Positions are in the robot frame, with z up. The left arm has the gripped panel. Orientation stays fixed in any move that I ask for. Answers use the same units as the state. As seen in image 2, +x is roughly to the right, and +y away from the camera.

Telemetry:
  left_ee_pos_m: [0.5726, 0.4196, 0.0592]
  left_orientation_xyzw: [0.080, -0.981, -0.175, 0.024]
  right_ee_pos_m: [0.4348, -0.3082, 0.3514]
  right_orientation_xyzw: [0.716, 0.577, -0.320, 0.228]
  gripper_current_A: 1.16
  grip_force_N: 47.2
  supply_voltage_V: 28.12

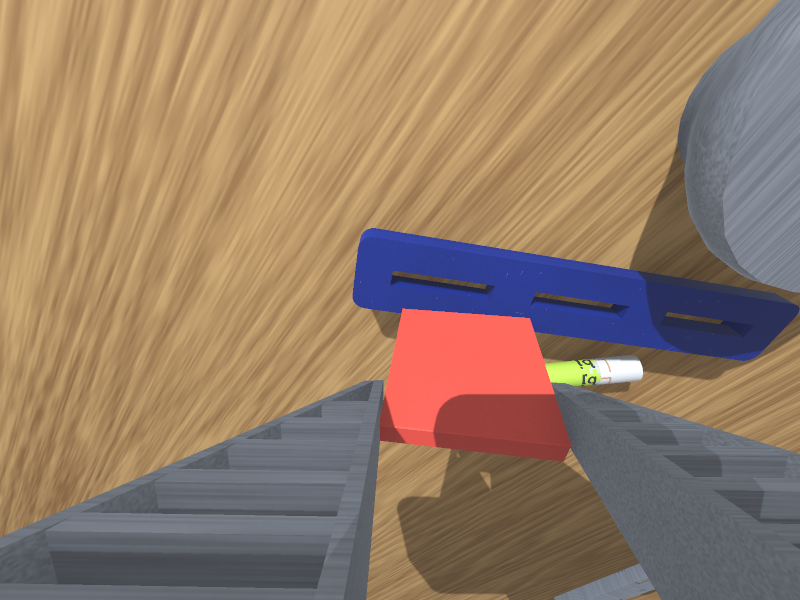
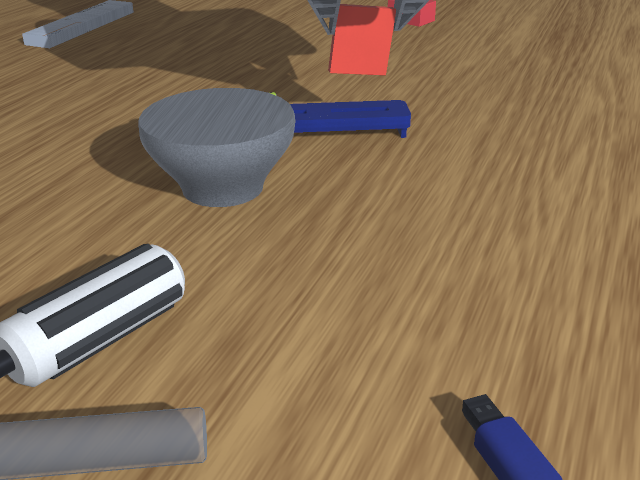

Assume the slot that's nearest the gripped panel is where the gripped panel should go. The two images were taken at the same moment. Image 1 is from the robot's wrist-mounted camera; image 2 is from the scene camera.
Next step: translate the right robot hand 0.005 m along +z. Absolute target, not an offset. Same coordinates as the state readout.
[0.4348, -0.3082, 0.3564]
